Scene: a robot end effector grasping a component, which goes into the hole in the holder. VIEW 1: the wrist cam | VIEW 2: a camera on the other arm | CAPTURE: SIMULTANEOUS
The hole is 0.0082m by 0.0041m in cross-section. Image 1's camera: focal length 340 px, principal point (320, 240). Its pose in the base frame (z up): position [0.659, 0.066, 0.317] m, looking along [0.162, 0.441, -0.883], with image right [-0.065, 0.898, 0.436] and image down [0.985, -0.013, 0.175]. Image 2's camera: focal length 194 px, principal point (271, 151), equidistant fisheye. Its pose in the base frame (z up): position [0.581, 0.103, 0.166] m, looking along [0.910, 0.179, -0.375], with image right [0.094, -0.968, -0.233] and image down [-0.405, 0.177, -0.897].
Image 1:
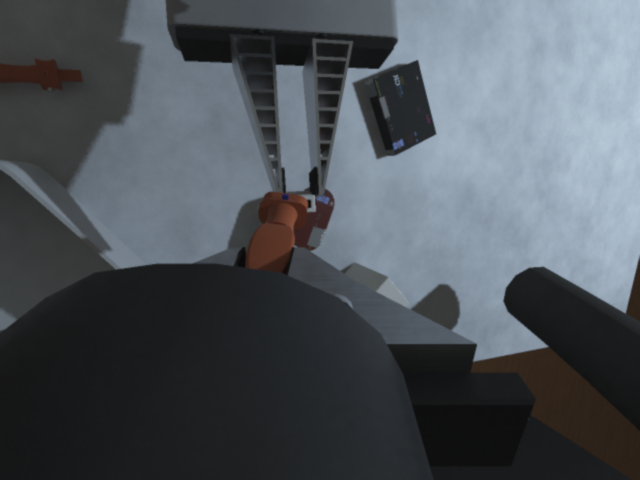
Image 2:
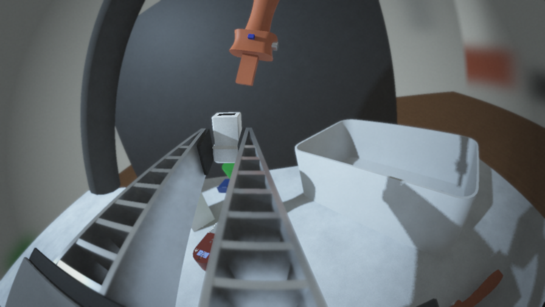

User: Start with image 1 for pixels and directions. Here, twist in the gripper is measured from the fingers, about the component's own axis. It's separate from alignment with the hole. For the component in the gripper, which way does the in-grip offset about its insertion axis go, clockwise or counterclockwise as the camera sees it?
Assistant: clockwise
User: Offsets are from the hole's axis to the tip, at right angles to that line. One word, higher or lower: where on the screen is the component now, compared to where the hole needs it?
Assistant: higher
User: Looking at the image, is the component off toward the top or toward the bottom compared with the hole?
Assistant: It's off toward the top of the image.
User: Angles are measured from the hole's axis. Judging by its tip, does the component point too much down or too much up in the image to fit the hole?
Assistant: up
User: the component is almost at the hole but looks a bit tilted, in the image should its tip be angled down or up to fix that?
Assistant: its tip should be angled down.
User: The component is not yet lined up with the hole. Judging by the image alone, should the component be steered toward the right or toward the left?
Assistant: Toward the right
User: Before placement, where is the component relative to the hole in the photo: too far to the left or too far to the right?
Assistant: It's too far to the left.
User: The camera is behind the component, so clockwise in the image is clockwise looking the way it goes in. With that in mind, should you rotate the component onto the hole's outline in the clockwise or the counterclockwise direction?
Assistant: Rotate it in the counterclockwise direction.
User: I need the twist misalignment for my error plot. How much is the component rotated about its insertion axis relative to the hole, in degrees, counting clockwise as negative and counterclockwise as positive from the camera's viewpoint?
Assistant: -9°
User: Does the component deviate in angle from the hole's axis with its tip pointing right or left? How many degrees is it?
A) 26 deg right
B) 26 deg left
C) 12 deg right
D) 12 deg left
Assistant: C
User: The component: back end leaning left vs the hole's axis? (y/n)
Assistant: yes
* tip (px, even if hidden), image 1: (287, 196)
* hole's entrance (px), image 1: (303, 204)
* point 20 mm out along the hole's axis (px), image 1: (310, 207)
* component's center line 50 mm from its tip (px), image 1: (275, 240)
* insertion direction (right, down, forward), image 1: [-0.21, -0.17, 0.96]
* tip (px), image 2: (244, 84)
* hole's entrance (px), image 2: (226, 114)
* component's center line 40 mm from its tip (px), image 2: (264, 7)
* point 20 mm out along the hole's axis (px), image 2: (224, 73)
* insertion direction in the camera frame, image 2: [0.00, 0.91, 0.41]
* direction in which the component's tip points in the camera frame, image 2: [-0.21, 0.96, 0.17]
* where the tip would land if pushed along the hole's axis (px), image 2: (245, 116)
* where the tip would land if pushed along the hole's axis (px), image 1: (284, 195)
